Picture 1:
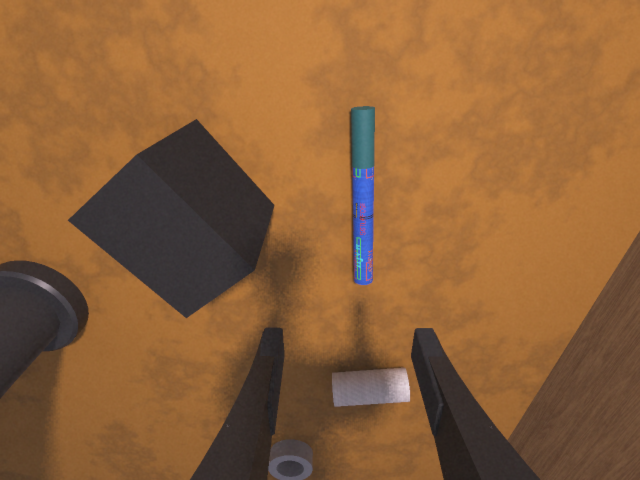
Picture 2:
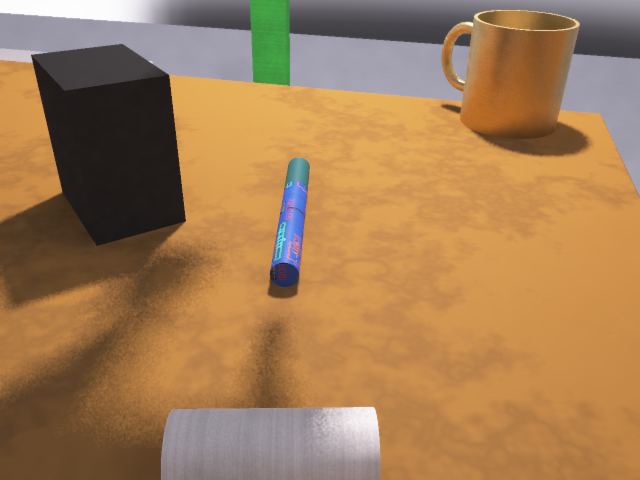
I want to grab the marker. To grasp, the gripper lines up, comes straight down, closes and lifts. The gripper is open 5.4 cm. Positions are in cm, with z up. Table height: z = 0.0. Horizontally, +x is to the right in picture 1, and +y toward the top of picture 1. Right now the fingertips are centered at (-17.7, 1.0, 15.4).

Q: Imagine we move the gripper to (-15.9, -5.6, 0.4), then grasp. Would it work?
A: Yes
